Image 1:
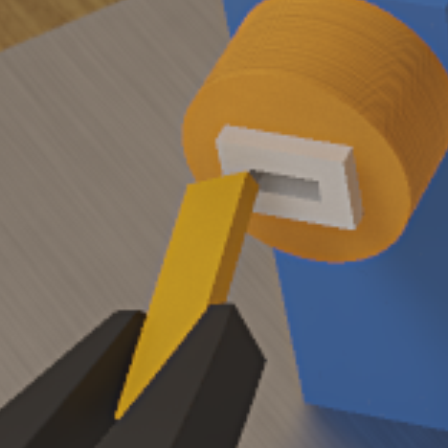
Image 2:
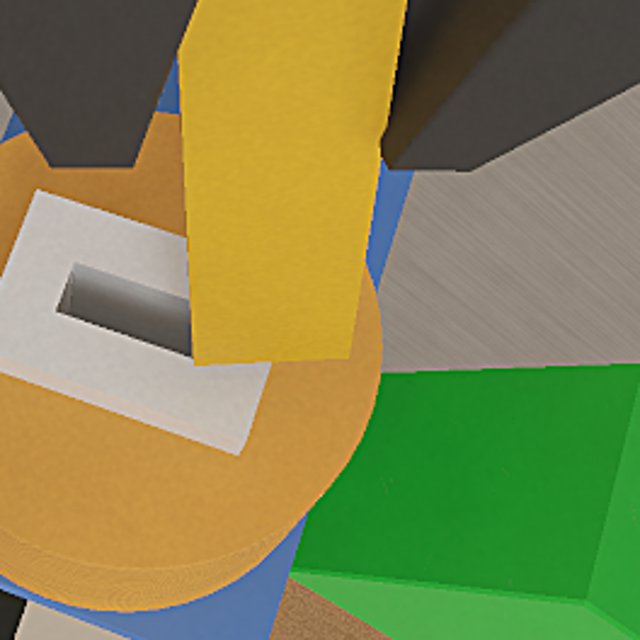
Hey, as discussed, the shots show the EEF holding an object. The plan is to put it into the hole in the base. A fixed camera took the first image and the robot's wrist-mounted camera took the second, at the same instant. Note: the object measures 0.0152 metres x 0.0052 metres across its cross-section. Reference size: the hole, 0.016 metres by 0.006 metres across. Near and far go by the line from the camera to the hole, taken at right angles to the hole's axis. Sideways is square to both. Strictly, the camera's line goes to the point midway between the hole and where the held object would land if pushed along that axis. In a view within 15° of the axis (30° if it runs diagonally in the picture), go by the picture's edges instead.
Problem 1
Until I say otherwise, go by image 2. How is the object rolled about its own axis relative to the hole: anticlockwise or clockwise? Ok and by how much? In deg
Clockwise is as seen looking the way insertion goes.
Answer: 21° anticlockwise

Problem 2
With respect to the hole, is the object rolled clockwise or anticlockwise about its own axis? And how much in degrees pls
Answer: 21° anticlockwise

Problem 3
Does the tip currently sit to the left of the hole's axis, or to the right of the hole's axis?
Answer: Right

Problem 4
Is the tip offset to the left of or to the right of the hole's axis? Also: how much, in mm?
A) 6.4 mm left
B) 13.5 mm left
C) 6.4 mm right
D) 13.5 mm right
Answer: D

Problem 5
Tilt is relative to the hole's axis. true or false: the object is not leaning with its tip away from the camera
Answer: true

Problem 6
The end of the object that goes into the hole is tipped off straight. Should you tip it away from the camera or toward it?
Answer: away

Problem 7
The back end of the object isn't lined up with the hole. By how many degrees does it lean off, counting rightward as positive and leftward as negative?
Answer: -10°

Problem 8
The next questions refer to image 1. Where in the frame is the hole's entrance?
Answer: [285, 185]

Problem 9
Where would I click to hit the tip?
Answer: [223, 184]

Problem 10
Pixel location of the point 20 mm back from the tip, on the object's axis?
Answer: [203, 253]

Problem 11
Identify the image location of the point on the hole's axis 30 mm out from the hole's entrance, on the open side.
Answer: [230, 278]

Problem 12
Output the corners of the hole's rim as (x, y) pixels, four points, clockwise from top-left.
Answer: [249, 169], [318, 181], [322, 202], [253, 190]

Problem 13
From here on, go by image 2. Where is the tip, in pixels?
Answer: [268, 340]

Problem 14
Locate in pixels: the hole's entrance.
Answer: [137, 310]

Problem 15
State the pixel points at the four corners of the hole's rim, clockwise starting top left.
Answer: [74, 261], [219, 310], [202, 361], [55, 311]

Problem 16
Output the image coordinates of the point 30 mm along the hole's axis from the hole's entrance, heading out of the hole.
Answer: [165, 189]

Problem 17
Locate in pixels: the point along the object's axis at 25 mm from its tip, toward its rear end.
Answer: [275, 210]

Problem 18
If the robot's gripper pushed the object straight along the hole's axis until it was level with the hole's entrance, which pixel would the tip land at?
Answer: [264, 347]

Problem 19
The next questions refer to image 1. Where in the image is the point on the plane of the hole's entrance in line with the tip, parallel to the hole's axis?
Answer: [228, 177]

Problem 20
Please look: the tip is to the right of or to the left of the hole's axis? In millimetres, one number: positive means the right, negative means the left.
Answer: -11.3

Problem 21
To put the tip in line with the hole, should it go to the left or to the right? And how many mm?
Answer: 11.3 mm right
